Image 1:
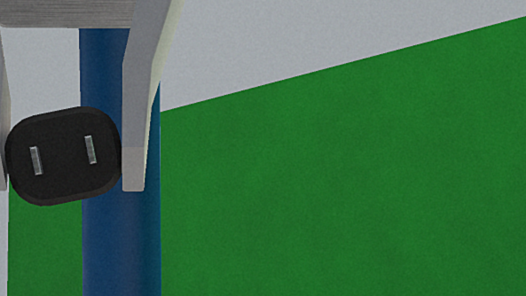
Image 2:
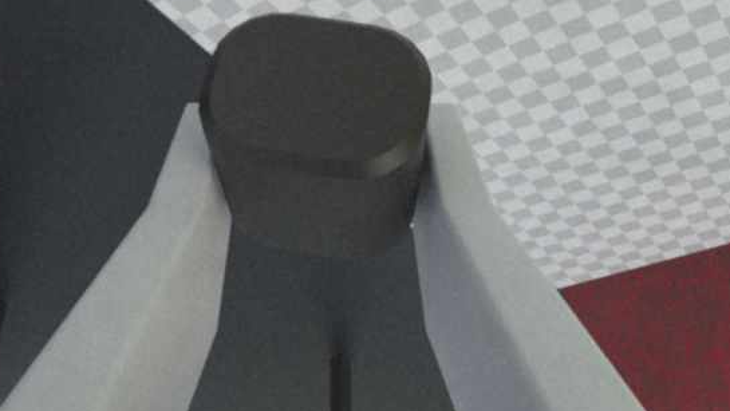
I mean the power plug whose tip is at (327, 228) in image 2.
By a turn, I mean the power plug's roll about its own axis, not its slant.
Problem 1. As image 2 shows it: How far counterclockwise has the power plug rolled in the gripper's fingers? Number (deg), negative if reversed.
-12
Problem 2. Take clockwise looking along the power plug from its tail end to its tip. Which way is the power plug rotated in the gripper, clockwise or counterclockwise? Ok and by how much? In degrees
12° clockwise
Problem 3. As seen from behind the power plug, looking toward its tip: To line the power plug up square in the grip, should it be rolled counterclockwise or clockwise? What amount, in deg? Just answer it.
12° counterclockwise
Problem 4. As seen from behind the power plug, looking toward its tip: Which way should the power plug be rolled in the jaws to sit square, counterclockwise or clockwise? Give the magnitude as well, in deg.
12° counterclockwise
